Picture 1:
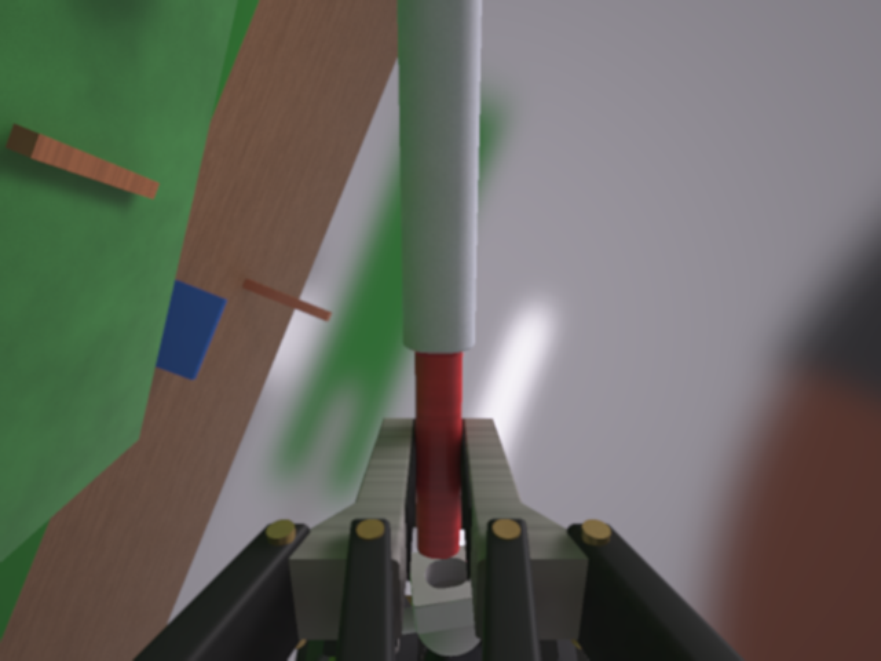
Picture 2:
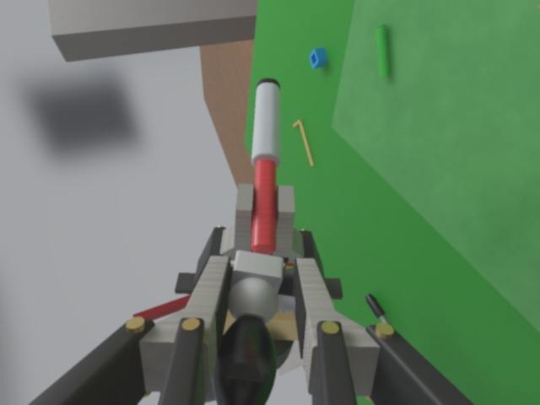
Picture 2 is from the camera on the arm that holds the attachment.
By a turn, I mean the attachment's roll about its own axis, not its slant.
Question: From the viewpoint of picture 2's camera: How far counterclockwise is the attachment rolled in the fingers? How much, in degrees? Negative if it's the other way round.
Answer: -8
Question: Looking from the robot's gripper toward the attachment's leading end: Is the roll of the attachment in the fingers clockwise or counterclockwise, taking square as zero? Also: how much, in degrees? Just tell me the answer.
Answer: 8° clockwise
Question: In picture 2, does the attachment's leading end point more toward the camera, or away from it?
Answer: away
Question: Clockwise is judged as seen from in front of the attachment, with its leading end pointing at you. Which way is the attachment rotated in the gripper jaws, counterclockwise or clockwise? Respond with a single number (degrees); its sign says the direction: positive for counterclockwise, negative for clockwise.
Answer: 8
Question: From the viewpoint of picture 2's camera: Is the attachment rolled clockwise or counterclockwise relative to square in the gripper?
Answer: clockwise
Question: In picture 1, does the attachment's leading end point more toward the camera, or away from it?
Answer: toward
